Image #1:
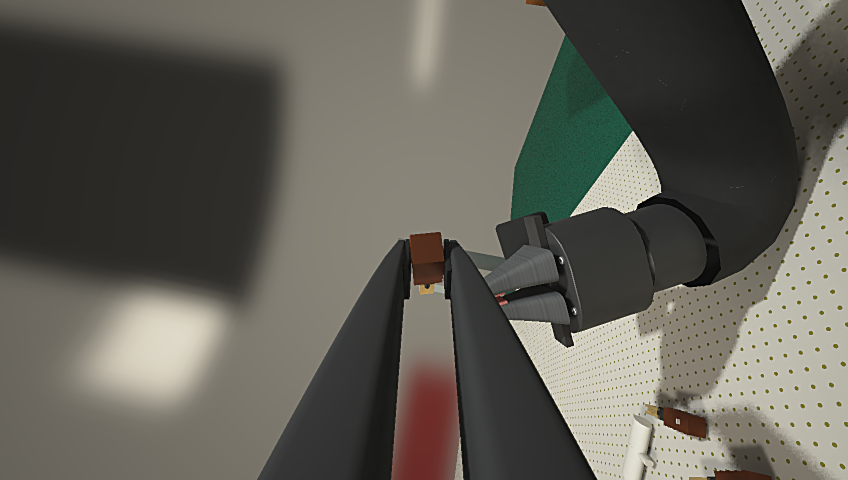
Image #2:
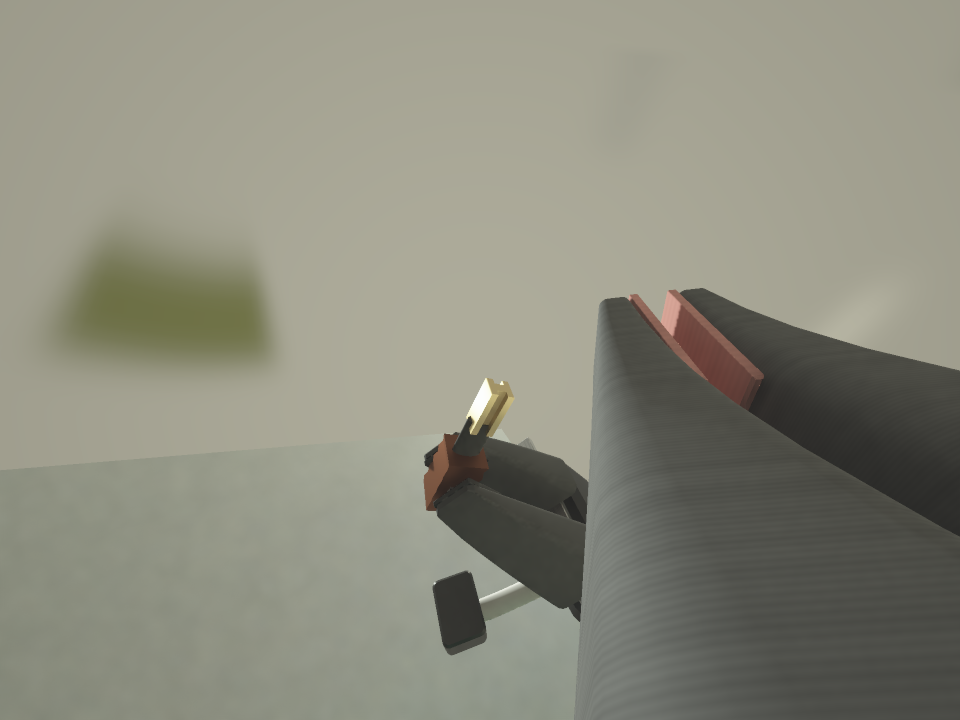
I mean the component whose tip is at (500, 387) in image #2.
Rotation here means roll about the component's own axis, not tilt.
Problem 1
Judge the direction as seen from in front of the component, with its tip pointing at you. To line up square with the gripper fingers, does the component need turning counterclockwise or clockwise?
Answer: counterclockwise
